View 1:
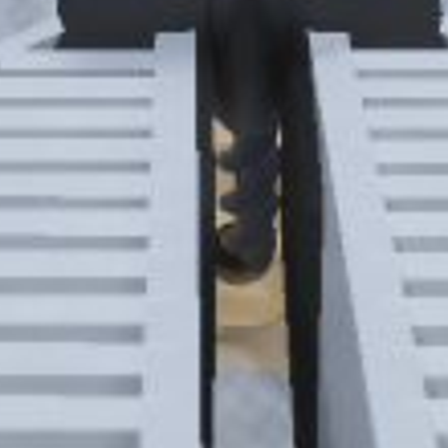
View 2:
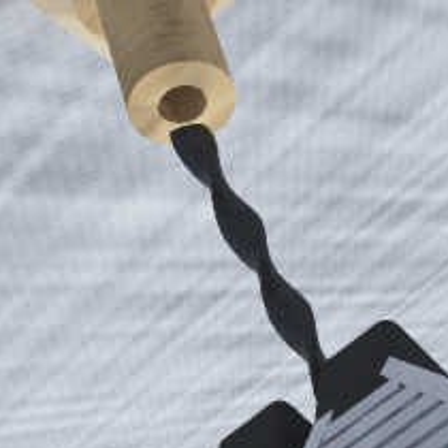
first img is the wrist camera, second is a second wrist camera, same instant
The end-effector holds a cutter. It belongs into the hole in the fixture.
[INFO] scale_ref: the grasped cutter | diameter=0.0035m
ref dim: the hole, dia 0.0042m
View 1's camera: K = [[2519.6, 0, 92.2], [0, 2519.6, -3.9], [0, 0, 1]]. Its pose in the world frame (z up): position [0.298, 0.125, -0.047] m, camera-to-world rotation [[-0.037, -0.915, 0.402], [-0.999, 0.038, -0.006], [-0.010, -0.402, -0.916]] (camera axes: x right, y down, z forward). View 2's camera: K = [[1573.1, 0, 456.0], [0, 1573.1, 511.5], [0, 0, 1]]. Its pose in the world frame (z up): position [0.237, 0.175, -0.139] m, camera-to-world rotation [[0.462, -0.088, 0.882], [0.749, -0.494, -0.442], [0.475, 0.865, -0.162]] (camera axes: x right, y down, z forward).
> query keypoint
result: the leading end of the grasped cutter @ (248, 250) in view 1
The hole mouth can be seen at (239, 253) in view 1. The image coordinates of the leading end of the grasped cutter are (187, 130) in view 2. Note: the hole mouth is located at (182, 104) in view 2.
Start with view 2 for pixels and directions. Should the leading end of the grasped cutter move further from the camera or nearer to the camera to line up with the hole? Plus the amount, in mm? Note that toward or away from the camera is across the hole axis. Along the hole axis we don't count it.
0.6 mm nearer
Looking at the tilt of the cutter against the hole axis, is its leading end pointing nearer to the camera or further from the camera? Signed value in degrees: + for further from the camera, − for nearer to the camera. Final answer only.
-14
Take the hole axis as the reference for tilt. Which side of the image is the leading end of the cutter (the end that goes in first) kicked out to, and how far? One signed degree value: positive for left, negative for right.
11°
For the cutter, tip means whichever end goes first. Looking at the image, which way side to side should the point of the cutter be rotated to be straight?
Right
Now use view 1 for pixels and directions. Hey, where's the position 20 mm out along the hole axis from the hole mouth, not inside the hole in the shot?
(247, 277)
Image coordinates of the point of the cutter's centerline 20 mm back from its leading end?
(248, 163)
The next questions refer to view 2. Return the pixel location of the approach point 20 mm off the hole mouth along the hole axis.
(237, 279)
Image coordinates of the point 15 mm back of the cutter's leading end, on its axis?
(267, 272)
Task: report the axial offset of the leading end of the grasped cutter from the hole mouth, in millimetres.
2.4
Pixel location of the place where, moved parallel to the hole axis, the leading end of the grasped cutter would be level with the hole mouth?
(181, 110)
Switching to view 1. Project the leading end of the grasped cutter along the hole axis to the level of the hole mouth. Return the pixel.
(247, 247)
